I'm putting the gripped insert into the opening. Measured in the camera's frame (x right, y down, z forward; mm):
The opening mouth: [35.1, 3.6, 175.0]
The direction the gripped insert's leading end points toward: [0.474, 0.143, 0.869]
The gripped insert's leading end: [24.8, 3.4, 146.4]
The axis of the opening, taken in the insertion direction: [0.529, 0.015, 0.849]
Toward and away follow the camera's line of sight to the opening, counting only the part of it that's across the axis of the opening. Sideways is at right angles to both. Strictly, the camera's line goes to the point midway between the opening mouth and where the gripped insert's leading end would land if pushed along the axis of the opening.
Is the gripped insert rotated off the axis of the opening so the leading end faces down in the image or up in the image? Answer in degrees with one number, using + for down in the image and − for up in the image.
+7
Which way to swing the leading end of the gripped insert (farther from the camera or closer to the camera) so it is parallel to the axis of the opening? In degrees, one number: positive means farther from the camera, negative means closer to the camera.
-3
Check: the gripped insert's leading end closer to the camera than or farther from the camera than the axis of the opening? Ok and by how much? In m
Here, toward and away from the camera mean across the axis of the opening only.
closer, 0.0064 m
